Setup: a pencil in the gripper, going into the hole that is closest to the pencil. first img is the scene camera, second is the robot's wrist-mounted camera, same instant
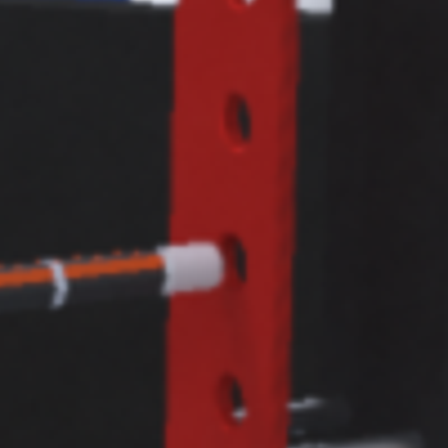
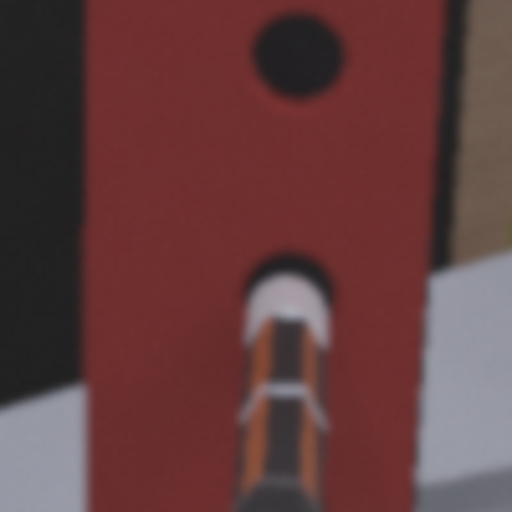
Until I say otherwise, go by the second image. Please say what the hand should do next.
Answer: It's lined up and straight, so slide it straight in.
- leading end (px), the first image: (215, 264)
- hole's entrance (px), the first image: (231, 262)
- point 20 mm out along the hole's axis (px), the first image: (129, 274)
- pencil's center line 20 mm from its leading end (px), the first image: (112, 276)
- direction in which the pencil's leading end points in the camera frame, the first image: [0.87, -0.05, 0.49]
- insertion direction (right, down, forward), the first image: [0.87, -0.05, 0.49]
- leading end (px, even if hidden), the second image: (287, 309)
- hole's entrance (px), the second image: (289, 298)
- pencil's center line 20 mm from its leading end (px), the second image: (283, 379)
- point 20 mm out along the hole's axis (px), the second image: (286, 366)
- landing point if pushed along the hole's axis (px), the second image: (287, 300)
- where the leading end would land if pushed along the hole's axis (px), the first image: (230, 262)
